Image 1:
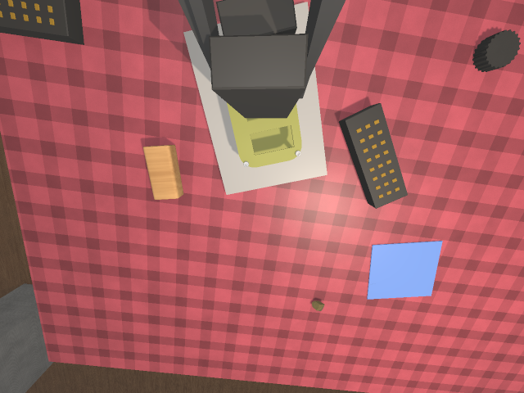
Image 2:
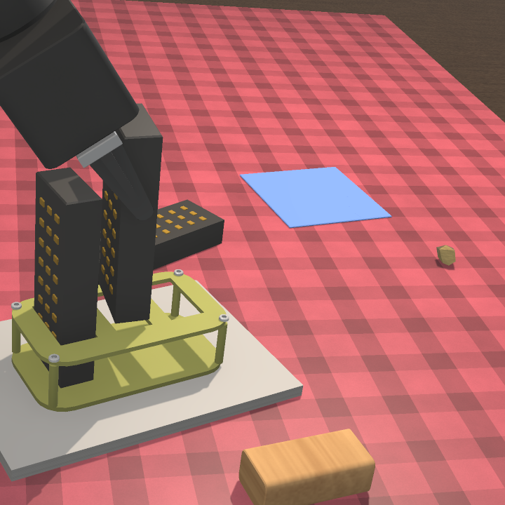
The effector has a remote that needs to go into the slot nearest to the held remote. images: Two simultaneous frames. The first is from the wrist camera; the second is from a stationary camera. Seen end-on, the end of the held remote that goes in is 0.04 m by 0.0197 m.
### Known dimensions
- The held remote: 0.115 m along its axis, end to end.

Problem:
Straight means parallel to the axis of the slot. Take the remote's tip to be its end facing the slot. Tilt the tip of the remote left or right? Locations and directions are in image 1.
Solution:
Left
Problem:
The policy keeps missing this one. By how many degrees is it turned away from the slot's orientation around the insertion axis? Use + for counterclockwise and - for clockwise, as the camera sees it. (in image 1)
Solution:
-12°
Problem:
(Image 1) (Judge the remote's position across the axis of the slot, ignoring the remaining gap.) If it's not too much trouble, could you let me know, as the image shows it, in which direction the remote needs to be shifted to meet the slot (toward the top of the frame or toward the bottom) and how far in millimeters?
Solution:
Toward the top of the frame, 2 mm
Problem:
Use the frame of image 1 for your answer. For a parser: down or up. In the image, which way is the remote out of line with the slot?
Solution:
down
